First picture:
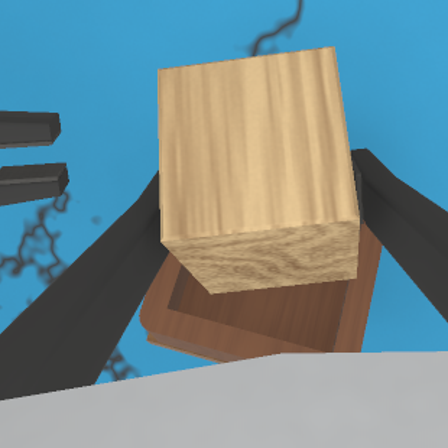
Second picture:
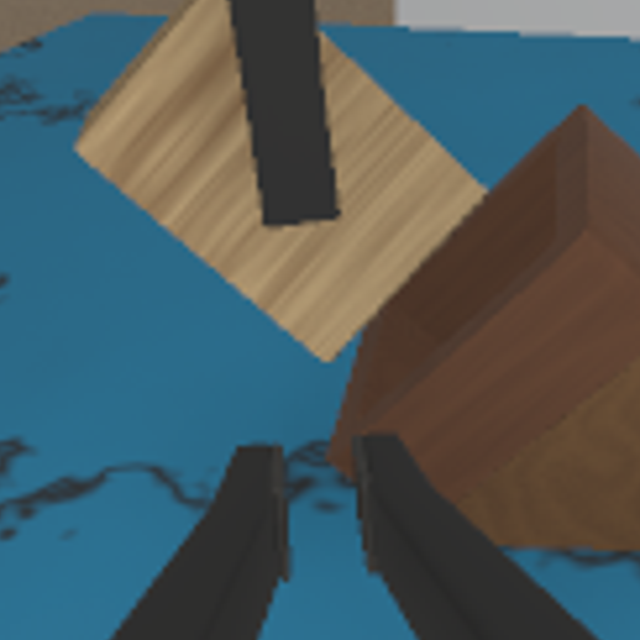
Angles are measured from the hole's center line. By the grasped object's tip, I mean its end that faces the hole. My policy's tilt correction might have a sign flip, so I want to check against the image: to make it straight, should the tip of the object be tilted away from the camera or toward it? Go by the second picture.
The tip should be tilted toward the camera.

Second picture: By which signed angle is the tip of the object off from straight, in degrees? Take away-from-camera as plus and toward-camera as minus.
+5°

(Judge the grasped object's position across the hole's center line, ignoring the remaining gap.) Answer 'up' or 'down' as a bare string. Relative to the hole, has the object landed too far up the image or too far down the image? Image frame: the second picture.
down

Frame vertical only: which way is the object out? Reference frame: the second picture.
Toward the bottom

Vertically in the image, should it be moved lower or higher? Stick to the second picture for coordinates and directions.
Higher

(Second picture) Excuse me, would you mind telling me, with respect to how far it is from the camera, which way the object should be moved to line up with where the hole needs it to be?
Nearer the camera

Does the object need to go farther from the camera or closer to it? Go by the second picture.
Closer to the camera, by 2.2 mm.

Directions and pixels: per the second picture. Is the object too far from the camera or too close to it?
Too far from the camera, by 2.2 mm.
